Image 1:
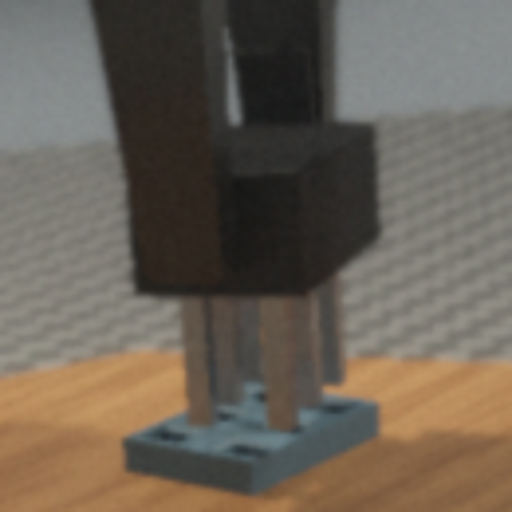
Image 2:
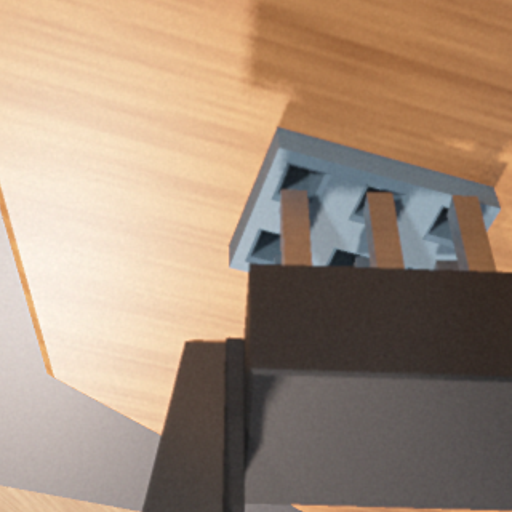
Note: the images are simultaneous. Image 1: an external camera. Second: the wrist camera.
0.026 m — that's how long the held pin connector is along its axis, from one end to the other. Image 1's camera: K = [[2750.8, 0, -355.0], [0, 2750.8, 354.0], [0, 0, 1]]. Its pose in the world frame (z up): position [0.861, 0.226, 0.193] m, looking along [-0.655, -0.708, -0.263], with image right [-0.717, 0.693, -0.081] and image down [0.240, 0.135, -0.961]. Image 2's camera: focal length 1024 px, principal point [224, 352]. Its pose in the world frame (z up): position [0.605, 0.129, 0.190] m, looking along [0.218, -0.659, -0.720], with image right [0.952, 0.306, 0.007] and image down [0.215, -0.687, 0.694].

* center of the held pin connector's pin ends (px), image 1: [269, 403]
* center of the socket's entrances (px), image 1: [252, 419]
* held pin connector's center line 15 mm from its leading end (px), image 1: [259, 257]
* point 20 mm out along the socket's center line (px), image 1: [247, 225]
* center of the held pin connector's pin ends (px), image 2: [371, 235]
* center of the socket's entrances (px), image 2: [361, 239]
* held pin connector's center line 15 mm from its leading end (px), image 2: [387, 347]
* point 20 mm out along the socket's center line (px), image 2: [386, 382]
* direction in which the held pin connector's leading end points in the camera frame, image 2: [0.01, -0.73, 0.69]
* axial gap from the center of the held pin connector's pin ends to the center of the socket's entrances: 2.0 mm
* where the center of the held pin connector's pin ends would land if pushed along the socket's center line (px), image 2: [369, 223]
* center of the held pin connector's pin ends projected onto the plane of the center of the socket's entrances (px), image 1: [269, 422]
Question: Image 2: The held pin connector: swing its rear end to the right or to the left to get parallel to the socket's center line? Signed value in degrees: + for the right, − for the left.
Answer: 2
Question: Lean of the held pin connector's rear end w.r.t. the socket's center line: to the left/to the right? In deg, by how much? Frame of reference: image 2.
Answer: 2° left
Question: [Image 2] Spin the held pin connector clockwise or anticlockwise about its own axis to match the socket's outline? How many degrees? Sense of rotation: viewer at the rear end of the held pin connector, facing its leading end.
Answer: 16° clockwise
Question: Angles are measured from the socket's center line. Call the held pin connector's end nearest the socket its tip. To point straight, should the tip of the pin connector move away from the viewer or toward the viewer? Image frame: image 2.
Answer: away
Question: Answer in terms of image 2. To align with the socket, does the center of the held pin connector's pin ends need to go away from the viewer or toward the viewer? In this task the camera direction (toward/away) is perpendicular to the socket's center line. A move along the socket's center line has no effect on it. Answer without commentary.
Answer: away
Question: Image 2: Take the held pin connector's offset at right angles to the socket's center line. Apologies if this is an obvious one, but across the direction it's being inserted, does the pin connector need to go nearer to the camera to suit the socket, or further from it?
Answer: further
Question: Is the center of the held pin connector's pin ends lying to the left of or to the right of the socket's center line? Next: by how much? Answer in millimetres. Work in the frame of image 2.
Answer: 1.0 mm right
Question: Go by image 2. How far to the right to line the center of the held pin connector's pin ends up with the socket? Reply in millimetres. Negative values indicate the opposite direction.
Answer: -1.0
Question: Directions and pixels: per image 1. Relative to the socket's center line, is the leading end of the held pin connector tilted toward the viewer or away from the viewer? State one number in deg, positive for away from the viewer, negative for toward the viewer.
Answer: -2
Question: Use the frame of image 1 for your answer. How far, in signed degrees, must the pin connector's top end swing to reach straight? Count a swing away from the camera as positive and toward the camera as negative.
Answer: -2°
